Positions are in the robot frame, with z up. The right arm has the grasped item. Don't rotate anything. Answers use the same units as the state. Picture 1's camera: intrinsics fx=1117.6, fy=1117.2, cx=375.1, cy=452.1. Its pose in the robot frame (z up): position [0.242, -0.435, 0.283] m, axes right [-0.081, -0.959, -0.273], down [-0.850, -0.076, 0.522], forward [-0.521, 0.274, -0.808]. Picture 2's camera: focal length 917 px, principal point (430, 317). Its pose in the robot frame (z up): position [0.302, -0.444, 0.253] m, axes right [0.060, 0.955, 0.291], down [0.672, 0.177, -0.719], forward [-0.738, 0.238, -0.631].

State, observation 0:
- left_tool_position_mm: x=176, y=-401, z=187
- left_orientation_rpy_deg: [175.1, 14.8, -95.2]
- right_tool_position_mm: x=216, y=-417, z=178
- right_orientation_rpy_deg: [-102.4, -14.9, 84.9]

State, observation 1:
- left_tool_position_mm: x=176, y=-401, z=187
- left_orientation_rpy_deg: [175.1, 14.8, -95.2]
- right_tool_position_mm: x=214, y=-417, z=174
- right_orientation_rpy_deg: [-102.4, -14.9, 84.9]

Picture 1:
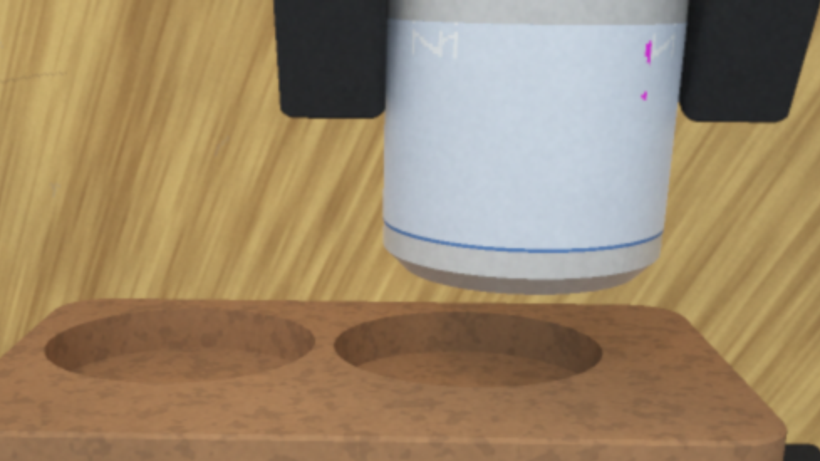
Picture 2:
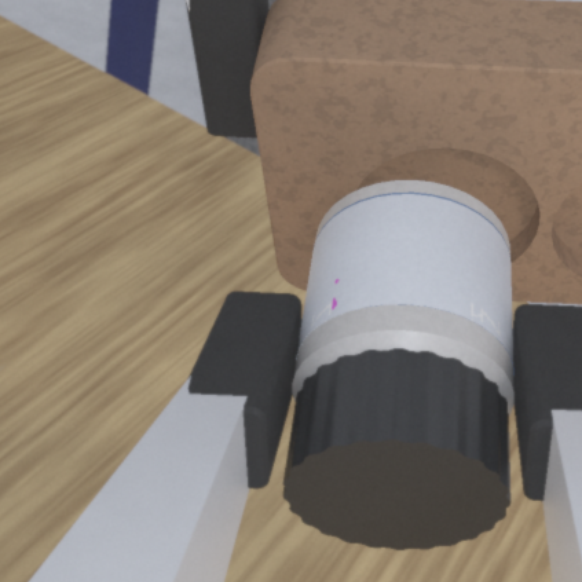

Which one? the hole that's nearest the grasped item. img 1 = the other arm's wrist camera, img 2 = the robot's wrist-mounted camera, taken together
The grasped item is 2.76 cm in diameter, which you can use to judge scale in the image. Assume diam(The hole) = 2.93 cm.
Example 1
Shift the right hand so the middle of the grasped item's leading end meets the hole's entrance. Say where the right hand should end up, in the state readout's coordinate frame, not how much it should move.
x=203, y=-411, z=172
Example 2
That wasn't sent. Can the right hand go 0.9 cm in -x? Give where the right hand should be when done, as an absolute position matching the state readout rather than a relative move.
x=205, y=-417, z=174
